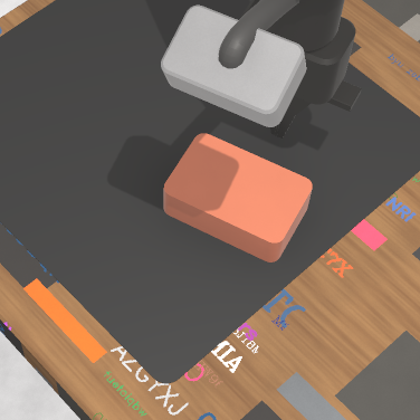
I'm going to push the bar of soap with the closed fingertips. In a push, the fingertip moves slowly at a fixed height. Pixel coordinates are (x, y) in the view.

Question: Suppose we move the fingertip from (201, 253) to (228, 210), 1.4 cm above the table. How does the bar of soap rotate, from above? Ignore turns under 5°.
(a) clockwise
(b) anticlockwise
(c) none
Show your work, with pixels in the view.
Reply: In the view, it goes mostly up.
The center of mass is at (236, 196).
The push's line passes through the center of mass.
Pushing up, through the center of mass, slides it with almost no turn.
Answer: c
